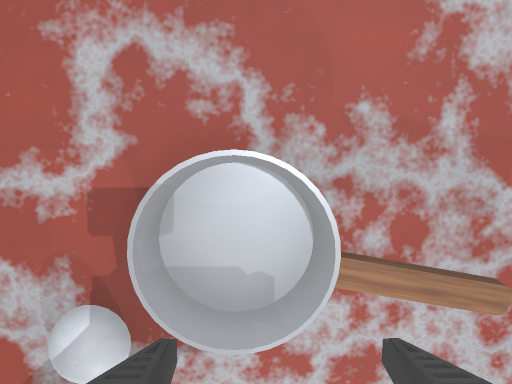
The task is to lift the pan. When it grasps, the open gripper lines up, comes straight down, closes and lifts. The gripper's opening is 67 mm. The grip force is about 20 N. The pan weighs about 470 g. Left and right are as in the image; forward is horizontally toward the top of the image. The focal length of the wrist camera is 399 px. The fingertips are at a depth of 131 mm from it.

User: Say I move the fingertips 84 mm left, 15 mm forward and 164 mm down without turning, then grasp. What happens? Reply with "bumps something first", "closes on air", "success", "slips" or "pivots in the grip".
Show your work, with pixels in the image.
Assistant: Open fingertips: (101, 204) and (193, 205)
Their height above the table: 10 mm
Way in: clear.
The fingers overlap it by 34 mm from their tips.
Width at the pads: 13 mm
Once gripped, the pads press on it about 15° from head-on.
Weight: about 470 g
Center of mass: (248, 246), 74 mm horizontally from the middle of where it's gripped
That's more twist than the pads can resist.
Answer: pivots in the grip

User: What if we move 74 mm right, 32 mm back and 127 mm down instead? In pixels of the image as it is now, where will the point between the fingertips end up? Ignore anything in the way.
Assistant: (377, 284)

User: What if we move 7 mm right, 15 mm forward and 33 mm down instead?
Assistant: (290, 270)
